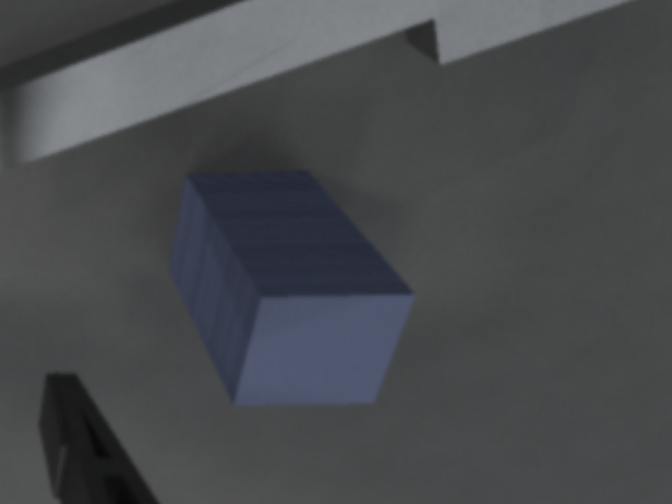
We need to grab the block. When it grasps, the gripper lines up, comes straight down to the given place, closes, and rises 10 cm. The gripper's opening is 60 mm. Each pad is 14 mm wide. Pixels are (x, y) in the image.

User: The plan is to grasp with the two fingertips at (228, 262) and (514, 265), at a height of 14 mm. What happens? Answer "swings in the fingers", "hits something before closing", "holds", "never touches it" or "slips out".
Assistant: hits something before closing
